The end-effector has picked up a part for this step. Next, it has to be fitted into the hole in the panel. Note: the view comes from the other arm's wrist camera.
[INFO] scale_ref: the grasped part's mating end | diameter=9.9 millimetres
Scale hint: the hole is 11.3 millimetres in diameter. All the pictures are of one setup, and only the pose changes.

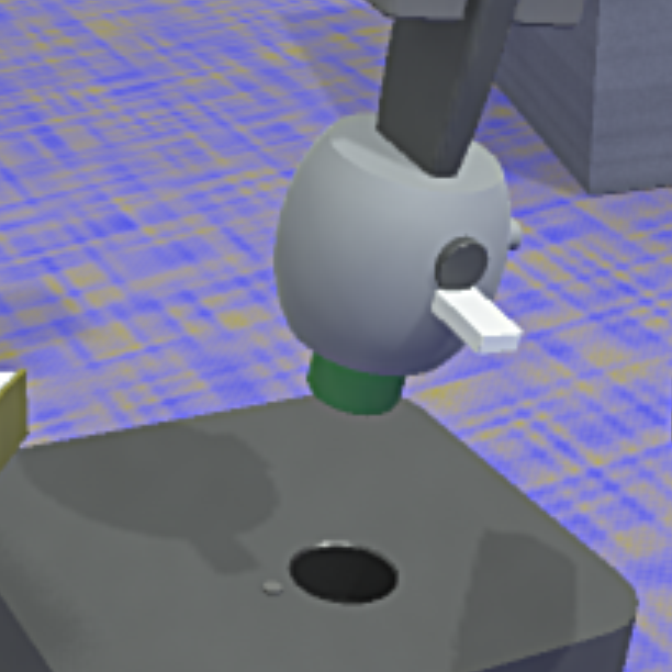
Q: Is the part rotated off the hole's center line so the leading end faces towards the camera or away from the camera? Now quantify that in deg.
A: away, 3 degrees
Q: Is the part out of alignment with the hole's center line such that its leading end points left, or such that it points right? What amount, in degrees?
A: left, 7 degrees
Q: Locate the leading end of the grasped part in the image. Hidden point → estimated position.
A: (352, 390)
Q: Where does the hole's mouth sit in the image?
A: (343, 572)
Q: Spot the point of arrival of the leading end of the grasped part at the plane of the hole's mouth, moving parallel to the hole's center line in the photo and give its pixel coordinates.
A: (332, 558)
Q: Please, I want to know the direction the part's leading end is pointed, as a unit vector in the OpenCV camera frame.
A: [-0.23, 0.83, 0.51]
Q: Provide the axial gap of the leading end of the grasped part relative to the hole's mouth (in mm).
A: 21 mm

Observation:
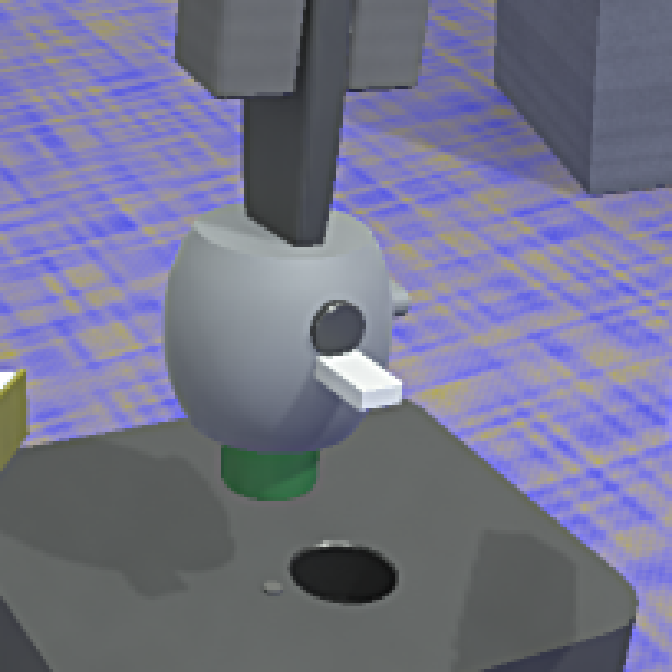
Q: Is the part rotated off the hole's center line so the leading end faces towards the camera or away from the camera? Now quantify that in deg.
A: towards, 3 degrees
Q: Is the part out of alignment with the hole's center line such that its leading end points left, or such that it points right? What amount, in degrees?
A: right, 2 degrees
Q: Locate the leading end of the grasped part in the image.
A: (268, 479)
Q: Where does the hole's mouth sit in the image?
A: (343, 572)
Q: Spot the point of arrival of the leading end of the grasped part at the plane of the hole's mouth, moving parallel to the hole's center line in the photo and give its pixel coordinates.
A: (259, 578)
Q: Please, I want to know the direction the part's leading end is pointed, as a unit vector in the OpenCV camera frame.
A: [-0.08, 0.90, 0.42]
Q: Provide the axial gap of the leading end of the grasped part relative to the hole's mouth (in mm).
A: 12 mm

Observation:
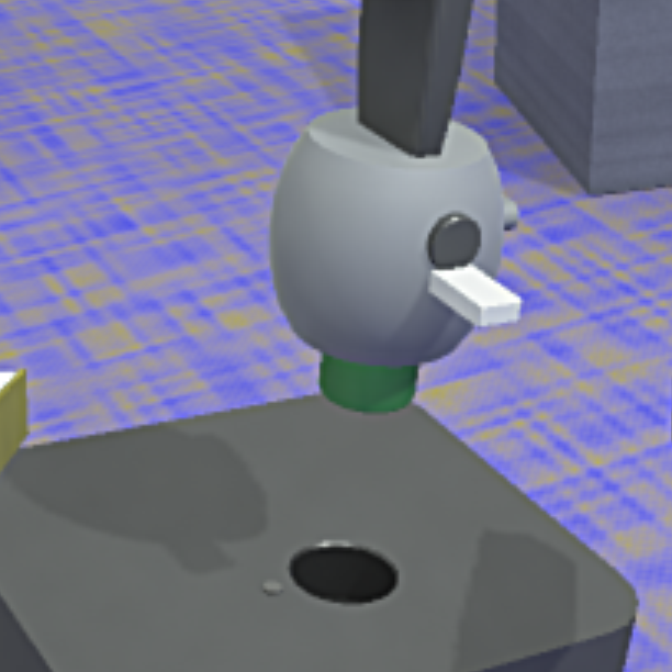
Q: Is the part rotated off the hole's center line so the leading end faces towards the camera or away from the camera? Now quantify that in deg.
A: 0 degrees
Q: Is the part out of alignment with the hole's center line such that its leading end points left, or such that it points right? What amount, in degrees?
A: 0 degrees
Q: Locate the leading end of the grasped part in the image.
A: (366, 391)
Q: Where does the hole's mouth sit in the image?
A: (343, 572)
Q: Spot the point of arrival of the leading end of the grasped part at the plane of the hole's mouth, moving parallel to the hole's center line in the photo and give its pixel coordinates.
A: (343, 572)
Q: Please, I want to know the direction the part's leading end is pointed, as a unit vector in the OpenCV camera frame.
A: [-0.11, 0.87, 0.47]
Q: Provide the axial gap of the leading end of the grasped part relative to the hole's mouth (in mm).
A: 22 mm

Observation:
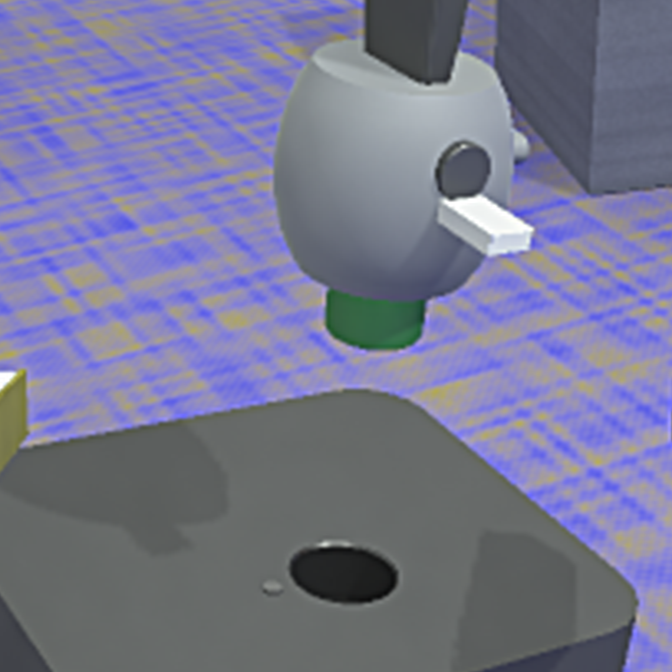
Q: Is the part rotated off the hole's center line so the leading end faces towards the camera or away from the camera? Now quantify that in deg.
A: 0 degrees
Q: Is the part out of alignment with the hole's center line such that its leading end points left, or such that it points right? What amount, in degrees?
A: 0 degrees
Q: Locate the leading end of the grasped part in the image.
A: (373, 329)
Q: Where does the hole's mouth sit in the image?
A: (343, 572)
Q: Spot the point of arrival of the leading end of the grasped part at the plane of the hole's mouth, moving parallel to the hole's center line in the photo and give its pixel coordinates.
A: (342, 572)
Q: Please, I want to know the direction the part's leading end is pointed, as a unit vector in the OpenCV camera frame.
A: [-0.11, 0.87, 0.48]
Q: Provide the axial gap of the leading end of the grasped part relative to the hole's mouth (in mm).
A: 29 mm

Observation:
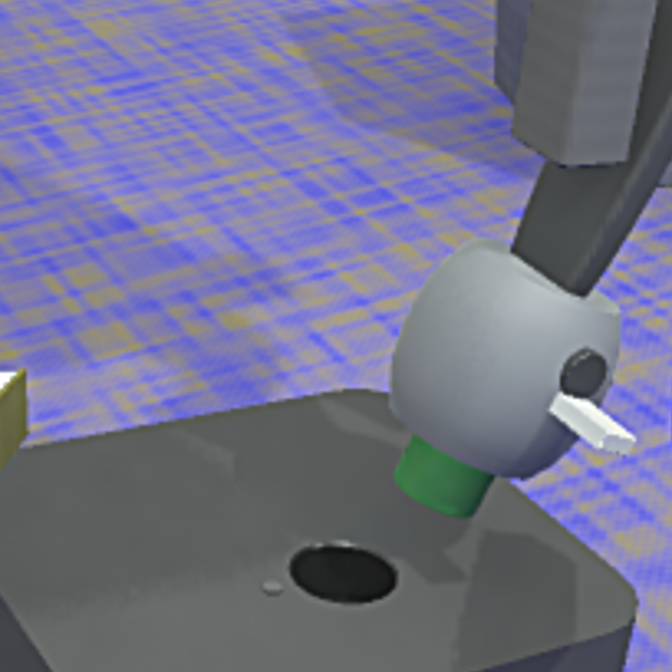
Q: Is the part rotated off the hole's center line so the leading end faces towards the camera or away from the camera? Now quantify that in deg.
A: towards, 12 degrees
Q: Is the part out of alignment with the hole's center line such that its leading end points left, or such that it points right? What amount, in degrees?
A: left, 18 degrees
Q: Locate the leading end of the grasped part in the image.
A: (433, 495)
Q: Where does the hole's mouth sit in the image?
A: (343, 572)
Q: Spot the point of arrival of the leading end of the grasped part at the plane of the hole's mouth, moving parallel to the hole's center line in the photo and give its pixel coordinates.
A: (424, 554)
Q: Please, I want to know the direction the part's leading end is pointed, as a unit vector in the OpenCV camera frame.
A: [-0.43, 0.86, 0.27]
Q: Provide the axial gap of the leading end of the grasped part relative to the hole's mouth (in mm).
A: 8 mm

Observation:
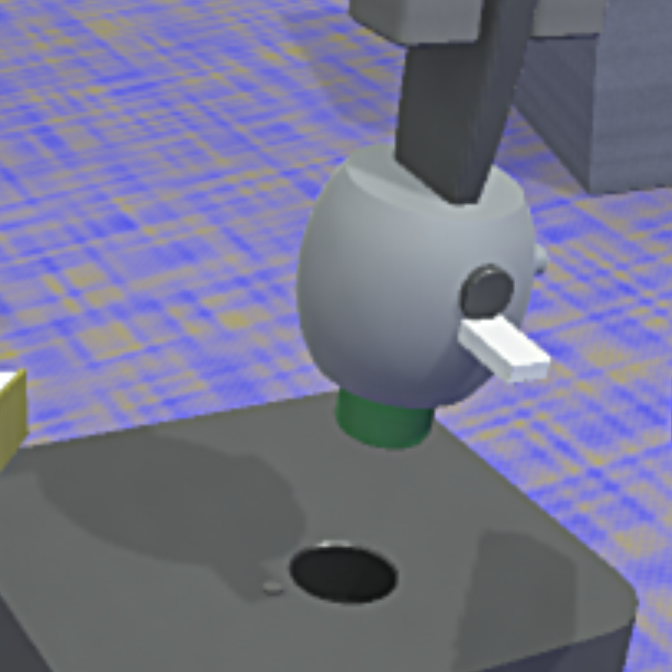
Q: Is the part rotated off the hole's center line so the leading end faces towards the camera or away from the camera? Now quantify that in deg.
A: away, 2 degrees
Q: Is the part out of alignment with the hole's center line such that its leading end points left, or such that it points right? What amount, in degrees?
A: left, 4 degrees
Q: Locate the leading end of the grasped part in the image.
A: (381, 423)
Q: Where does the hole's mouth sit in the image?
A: (343, 572)
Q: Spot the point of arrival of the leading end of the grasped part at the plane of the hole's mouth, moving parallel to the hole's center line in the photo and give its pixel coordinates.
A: (361, 582)
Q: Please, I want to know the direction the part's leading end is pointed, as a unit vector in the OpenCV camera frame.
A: [-0.18, 0.84, 0.51]
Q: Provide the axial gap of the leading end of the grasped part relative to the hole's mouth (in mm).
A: 19 mm

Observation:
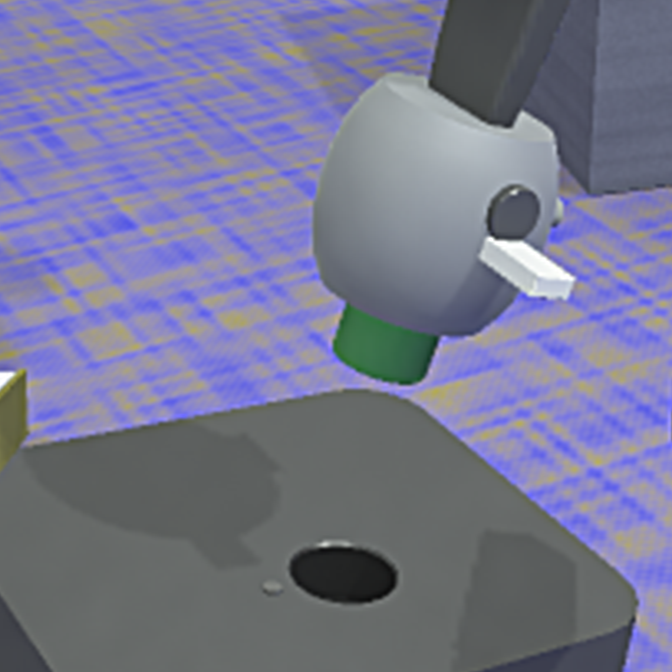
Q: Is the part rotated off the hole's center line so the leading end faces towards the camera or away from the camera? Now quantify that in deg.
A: towards, 6 degrees
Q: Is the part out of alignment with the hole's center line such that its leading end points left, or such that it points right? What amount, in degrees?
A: left, 12 degrees
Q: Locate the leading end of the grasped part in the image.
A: (378, 362)
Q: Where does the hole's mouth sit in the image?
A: (343, 572)
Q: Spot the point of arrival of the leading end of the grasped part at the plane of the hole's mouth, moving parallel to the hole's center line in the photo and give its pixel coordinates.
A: (350, 580)
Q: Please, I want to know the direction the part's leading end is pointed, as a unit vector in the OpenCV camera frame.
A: [-0.31, 0.87, 0.37]
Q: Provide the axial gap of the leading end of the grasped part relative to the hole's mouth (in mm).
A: 26 mm

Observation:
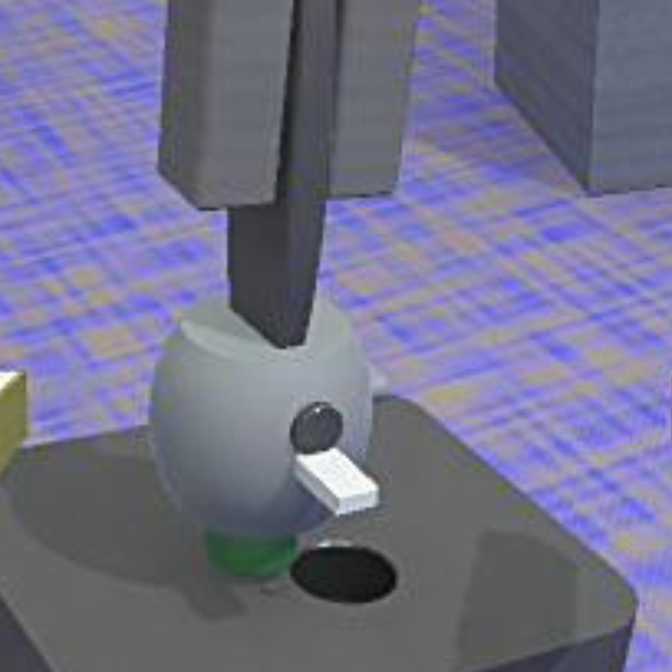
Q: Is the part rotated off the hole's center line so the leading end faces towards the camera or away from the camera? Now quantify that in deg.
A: away, 1 degree
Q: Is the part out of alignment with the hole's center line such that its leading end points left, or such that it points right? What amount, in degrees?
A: right, 1 degree
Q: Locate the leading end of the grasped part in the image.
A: (251, 551)
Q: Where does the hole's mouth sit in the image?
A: (343, 572)
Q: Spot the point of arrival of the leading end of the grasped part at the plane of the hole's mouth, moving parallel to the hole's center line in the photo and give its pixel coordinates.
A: (249, 564)
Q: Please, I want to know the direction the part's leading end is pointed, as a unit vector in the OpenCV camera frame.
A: [-0.09, 0.87, 0.48]
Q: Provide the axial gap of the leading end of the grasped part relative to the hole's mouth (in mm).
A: 2 mm
